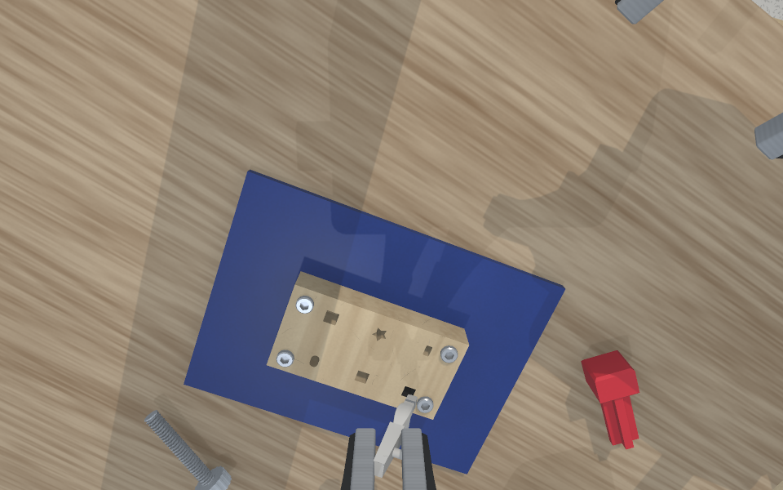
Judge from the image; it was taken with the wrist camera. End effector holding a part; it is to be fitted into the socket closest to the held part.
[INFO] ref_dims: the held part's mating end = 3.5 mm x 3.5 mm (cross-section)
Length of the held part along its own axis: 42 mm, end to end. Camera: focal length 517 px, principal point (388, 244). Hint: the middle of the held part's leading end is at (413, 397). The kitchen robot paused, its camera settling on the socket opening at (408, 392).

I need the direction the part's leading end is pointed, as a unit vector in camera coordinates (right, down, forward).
[0.28, -0.20, 0.94]
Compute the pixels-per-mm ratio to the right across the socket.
2.7
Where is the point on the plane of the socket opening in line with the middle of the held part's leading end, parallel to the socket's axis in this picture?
(412, 391)
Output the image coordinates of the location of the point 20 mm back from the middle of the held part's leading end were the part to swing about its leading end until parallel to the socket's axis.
(416, 434)
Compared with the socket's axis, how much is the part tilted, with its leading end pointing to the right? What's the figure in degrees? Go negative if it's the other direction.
16
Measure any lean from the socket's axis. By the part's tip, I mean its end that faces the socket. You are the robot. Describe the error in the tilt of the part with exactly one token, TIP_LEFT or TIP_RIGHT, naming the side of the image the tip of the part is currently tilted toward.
TIP_RIGHT
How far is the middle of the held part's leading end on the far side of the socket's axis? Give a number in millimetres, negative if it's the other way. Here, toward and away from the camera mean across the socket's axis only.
-0.5
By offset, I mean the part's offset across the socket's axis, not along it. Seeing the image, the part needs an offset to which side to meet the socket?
The left
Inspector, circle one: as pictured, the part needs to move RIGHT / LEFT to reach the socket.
Left
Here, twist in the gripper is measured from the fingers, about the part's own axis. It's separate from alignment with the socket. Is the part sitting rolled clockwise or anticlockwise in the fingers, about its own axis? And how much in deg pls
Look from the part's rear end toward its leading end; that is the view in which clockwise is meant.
Unclear from this view: somewhere between 15° clockwise and 14° anticlockwise. A closer look or another angle would help.
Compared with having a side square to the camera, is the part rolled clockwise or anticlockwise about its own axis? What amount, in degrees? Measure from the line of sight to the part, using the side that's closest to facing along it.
Hard to tell from this view: somewhere between 6° anticlockwise and 34° anticlockwise. A closer look or another angle would help.
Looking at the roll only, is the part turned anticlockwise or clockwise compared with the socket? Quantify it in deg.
Can't tell exactly from this view: somewhere between 5° clockwise and 24° anticlockwise. I'd look again from closer, or from another side.
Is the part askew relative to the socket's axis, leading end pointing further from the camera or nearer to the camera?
Further
